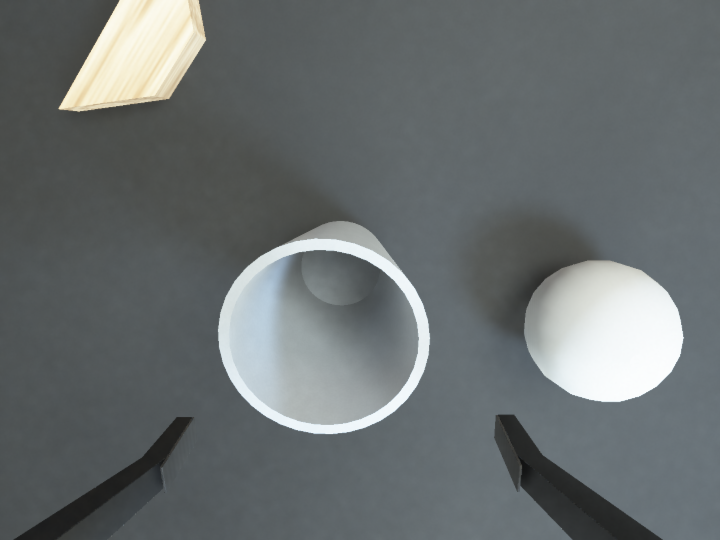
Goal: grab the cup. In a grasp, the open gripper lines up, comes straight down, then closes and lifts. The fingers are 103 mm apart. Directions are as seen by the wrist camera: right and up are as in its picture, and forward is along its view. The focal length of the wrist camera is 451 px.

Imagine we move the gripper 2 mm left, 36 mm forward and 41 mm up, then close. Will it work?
Yes
